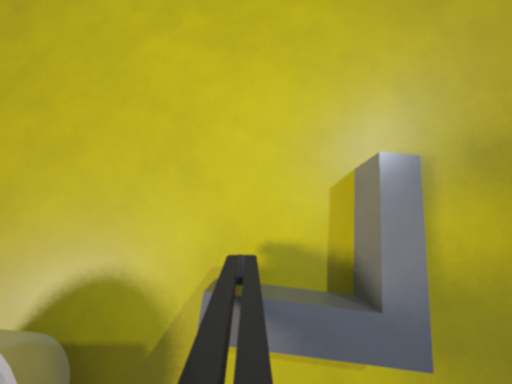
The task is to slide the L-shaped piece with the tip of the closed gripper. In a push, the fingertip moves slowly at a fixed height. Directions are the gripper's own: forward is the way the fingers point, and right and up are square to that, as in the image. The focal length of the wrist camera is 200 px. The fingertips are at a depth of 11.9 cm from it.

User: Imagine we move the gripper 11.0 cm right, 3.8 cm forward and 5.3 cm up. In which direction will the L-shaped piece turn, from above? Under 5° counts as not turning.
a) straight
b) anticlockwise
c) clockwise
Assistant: c
